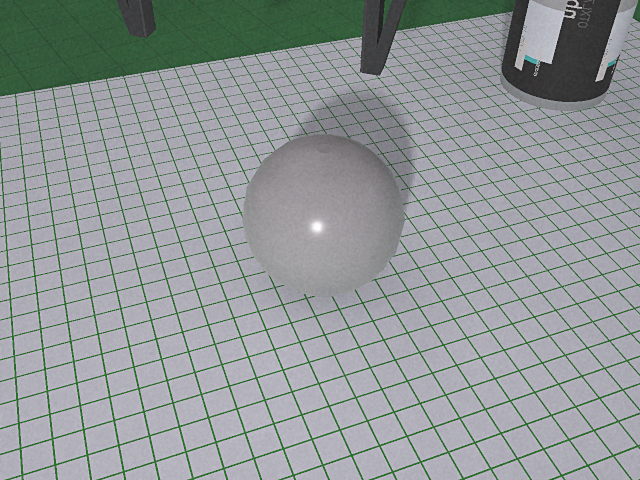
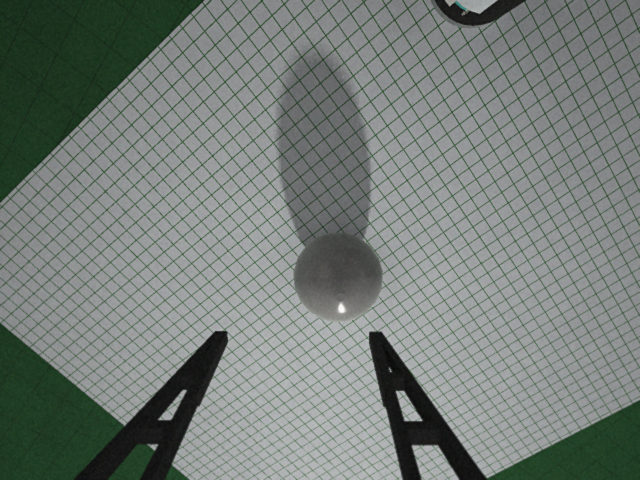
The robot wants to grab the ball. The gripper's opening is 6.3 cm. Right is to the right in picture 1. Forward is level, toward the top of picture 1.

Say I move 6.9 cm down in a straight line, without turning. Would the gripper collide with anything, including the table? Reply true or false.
true
